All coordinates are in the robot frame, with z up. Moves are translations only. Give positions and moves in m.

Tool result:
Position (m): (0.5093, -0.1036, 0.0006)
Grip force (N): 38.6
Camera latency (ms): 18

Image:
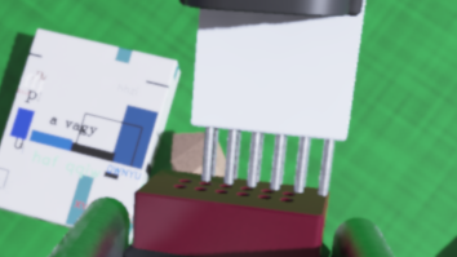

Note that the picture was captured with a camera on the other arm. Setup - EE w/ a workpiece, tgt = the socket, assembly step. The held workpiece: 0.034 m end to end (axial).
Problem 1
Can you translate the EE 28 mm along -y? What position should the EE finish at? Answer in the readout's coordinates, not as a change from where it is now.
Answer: (0.5093, -0.1316, 0.0006)
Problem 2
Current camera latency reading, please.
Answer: 18 ms
